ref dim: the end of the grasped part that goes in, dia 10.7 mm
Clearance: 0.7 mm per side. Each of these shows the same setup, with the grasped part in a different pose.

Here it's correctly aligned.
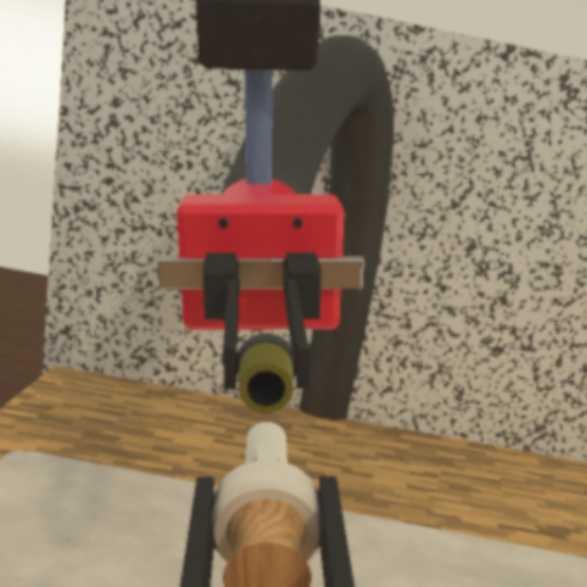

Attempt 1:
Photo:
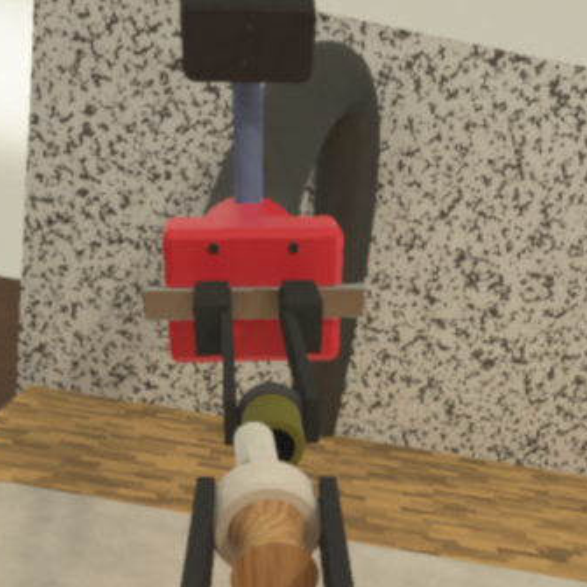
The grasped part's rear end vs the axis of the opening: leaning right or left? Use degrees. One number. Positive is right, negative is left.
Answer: 3
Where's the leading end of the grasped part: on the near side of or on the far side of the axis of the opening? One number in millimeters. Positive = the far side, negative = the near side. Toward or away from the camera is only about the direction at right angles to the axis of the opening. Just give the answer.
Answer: -4
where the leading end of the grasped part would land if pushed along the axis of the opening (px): (253, 435)
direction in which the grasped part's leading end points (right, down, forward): [-0.10, -0.50, 0.86]

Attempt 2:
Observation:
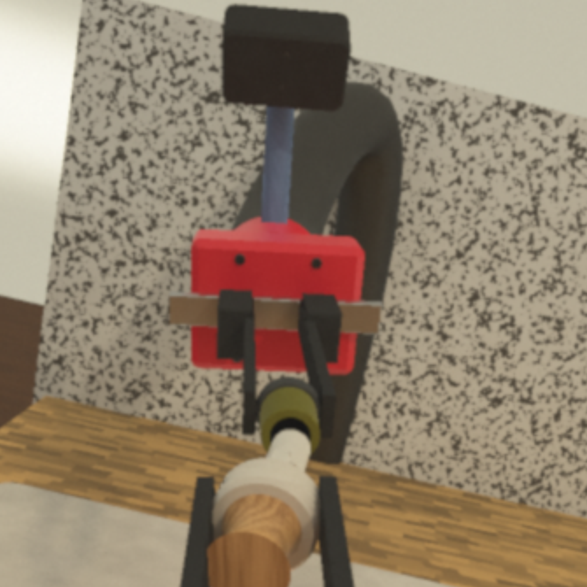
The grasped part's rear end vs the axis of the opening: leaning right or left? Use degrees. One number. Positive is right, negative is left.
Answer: -10
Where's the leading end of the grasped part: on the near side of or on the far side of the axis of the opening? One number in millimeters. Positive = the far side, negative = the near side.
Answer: -2
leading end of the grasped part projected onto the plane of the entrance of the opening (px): (290, 428)
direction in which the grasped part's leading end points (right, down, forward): [0.15, -0.44, 0.88]

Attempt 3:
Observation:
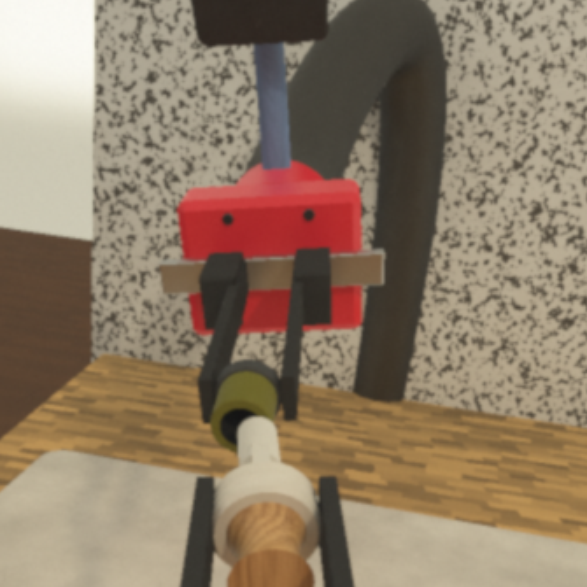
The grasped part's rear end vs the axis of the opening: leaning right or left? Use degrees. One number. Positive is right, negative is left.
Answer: 8
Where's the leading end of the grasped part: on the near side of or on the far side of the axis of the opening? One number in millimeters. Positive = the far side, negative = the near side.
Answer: -1
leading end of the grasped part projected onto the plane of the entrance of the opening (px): (258, 426)
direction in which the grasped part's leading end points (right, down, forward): [-0.08, -0.55, 0.83]

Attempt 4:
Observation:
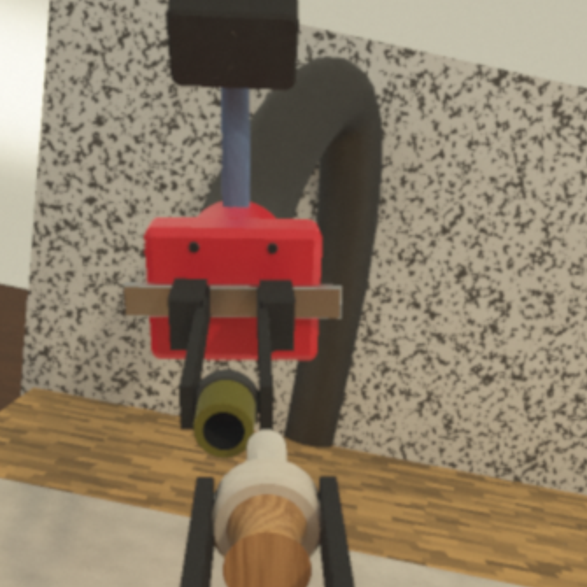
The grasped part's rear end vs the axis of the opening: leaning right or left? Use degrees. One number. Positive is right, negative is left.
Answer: 0
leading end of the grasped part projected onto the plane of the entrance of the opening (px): (266, 433)
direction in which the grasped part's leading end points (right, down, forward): [-0.02, -0.44, 0.90]

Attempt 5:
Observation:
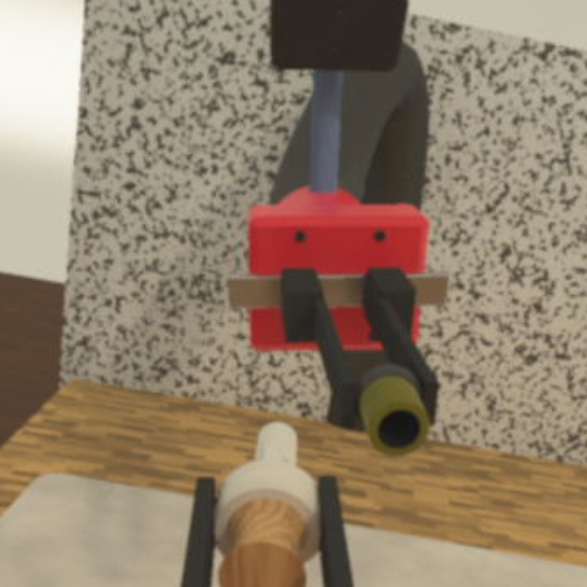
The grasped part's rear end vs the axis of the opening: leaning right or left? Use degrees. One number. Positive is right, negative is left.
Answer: -5
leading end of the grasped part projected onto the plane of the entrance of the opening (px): (277, 434)
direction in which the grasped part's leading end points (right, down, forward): [0.04, -0.50, 0.86]
